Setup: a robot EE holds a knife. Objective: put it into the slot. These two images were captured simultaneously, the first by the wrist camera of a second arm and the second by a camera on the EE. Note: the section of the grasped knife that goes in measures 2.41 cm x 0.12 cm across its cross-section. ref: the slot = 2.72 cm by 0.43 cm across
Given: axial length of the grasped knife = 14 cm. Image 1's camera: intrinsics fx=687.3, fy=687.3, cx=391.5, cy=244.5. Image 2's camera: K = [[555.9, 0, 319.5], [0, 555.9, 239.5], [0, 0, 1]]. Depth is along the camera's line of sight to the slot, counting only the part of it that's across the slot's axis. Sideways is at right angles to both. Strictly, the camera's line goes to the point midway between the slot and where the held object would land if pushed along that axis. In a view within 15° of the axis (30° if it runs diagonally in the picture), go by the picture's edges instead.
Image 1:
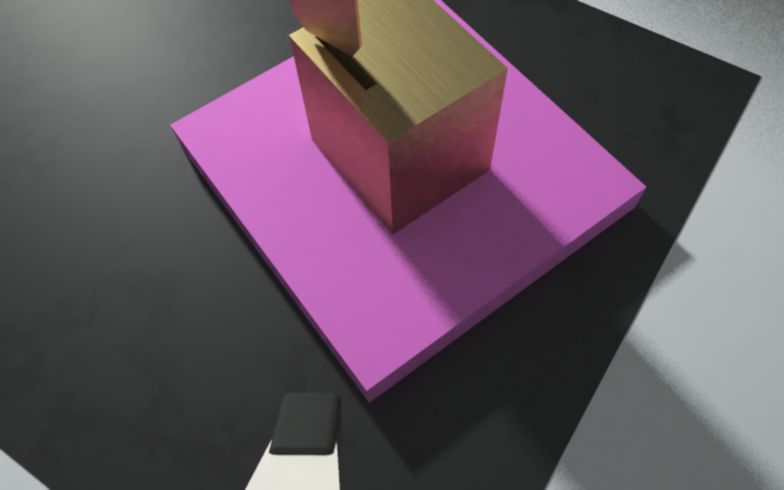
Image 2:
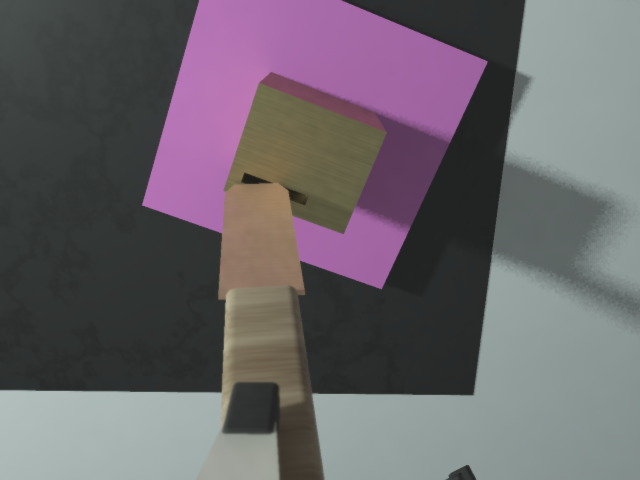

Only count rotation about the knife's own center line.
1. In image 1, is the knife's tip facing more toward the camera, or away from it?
away
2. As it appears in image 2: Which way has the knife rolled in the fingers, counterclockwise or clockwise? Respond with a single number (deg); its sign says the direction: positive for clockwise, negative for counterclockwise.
-1
